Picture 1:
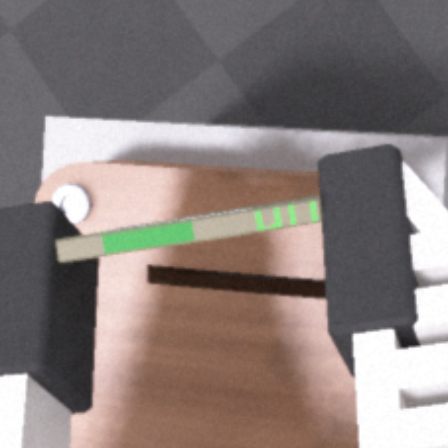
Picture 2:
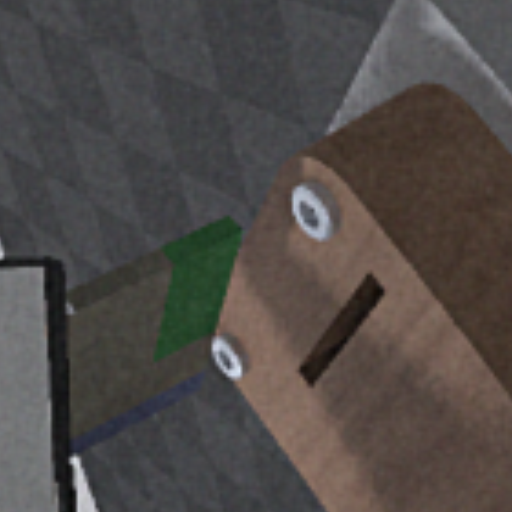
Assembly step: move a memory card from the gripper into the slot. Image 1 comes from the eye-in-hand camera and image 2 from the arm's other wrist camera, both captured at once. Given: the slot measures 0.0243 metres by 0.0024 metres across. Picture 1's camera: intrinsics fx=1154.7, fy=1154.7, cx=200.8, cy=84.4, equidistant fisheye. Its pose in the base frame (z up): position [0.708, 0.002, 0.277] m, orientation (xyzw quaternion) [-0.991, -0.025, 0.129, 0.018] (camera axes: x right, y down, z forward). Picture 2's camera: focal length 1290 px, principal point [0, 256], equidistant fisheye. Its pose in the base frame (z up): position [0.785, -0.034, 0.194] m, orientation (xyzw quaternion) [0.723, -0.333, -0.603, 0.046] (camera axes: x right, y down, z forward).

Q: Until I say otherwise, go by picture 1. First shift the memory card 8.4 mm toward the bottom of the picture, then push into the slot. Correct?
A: Not yet. Swing the memory card's rear end 7 degrees to the left and 2 degrees toward the bottom of the picture, pivoting on its leading end. Turn it 13 degrees clockwise, as seen from its rear end. Then make that move, and push it straight in.
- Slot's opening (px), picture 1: [241, 282]
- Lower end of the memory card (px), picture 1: [228, 219]
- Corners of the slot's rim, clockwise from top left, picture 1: [147, 264], [339, 280], [338, 300], [146, 283]
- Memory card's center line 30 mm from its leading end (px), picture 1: [190, 230]
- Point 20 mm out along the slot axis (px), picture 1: [199, 305]
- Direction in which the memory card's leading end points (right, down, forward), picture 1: [0.14, 0.08, 0.99]
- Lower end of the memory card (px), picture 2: [215, 308]
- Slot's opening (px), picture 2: [337, 334]
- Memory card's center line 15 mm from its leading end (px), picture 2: [80, 375]
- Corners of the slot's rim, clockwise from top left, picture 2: [369, 270], [386, 292], [310, 388], [297, 369]
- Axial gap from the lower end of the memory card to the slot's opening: 8.5 mm
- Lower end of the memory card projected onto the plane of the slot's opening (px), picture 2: [284, 264]
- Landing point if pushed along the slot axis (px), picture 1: [244, 214]
